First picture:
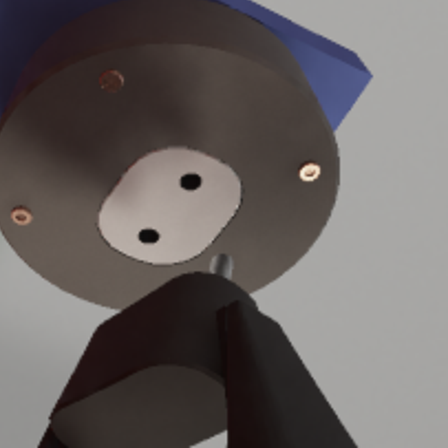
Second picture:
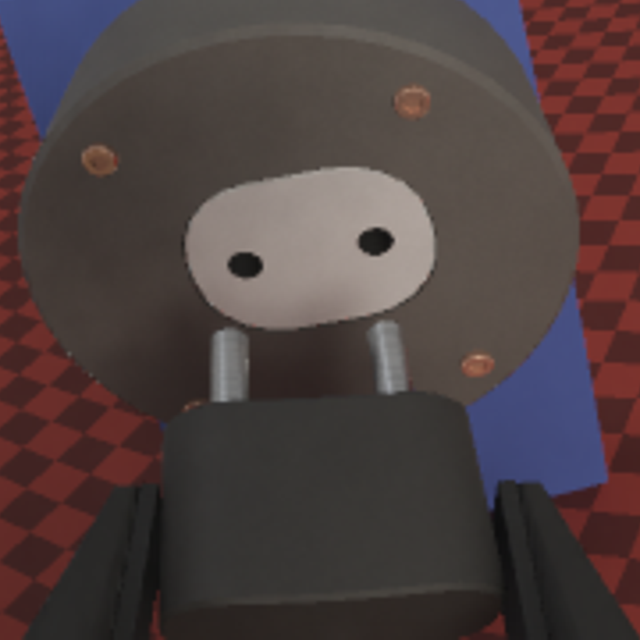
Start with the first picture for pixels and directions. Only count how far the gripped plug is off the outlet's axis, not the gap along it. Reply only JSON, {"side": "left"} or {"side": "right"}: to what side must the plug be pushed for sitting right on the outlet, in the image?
{"side": "left"}

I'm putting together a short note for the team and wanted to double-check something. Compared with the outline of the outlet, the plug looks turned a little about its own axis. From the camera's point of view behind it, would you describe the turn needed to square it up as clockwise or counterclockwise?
Counterclockwise

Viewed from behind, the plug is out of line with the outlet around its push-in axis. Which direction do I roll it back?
Counterclockwise

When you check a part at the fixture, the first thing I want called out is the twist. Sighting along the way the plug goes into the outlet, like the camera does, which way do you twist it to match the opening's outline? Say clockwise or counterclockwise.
counterclockwise

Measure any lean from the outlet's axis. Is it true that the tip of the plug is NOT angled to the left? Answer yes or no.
yes

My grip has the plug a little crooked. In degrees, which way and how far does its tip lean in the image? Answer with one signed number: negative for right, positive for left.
-12.0°

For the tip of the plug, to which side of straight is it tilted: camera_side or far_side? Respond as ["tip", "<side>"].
["tip", "far_side"]

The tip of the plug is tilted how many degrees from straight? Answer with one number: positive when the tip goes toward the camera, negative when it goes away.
-6.9°

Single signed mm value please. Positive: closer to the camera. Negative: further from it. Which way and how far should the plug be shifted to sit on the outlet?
3.1
